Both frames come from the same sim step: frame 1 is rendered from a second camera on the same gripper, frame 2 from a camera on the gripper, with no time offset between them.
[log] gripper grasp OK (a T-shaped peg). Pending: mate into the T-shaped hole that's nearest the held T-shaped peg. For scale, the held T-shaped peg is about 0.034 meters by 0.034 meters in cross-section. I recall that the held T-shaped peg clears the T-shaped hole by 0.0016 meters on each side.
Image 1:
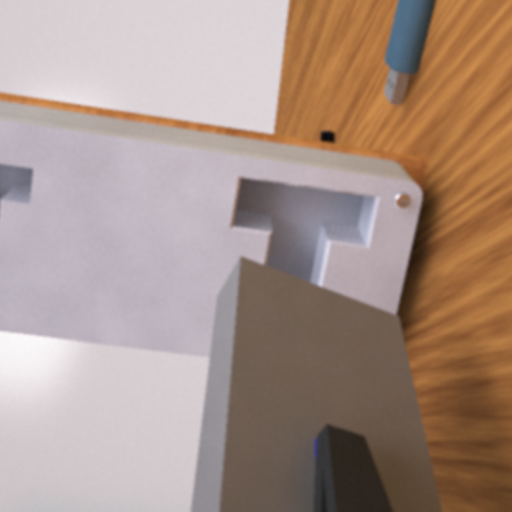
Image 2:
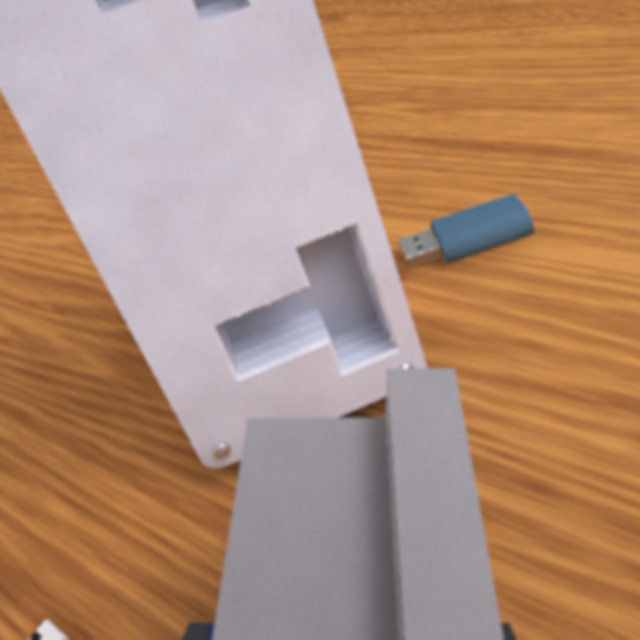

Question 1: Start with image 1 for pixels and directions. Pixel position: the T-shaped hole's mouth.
(297, 252)
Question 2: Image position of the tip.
(282, 344)
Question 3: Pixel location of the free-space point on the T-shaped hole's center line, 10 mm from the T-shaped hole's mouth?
(300, 268)
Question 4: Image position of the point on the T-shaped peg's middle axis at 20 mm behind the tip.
(282, 434)
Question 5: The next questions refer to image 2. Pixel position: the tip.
(349, 444)
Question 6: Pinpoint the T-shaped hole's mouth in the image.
(302, 322)
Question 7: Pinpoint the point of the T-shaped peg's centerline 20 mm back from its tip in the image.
(349, 550)
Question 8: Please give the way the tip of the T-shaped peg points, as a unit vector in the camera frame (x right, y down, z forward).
[0.00, -0.46, 0.89]
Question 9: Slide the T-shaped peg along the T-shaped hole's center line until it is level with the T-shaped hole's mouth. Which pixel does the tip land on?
(293, 298)
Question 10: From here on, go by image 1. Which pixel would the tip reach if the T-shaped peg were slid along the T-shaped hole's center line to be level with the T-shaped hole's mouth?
(272, 248)
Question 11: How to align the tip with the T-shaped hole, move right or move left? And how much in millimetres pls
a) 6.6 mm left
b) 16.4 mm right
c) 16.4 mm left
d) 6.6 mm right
d
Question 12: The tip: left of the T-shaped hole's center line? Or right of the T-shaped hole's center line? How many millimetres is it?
6.6 mm left
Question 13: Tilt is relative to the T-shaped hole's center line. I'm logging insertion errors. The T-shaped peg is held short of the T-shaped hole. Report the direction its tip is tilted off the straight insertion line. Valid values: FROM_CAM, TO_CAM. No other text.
TO_CAM
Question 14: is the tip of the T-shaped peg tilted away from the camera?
no
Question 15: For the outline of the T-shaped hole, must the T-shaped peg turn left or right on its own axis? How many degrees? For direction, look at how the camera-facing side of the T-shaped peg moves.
16° left
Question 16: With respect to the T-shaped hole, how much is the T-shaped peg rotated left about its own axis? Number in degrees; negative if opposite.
-16
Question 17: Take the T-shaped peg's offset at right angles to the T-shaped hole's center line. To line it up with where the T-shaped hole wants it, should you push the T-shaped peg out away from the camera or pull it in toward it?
Push out
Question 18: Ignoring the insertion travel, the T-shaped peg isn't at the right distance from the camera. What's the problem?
It's too close to the camera.
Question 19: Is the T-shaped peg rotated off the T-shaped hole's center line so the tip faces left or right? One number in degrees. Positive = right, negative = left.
+5
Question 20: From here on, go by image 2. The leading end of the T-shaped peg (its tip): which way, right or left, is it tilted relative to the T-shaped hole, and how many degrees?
Right, 16°
